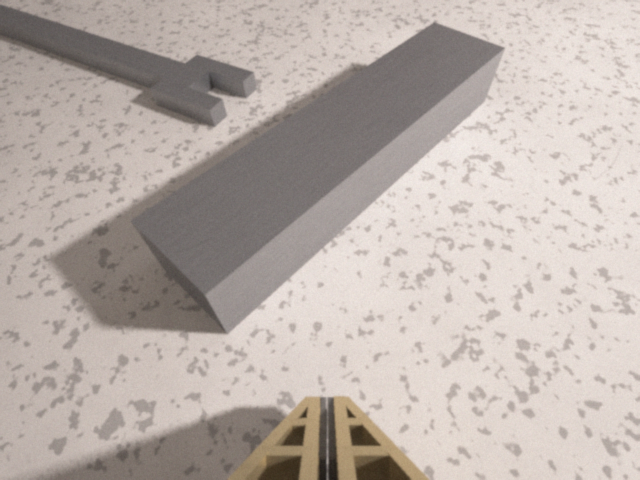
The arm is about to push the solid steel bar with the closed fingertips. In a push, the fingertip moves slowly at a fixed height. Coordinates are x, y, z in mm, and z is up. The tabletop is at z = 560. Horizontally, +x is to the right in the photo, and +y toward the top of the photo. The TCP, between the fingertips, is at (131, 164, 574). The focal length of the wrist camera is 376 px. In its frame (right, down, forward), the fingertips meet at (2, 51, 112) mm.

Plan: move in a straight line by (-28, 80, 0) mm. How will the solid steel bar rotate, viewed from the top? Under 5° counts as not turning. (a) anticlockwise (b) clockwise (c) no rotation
b

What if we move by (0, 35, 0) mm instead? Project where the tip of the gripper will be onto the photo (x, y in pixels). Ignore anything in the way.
(326, 304)
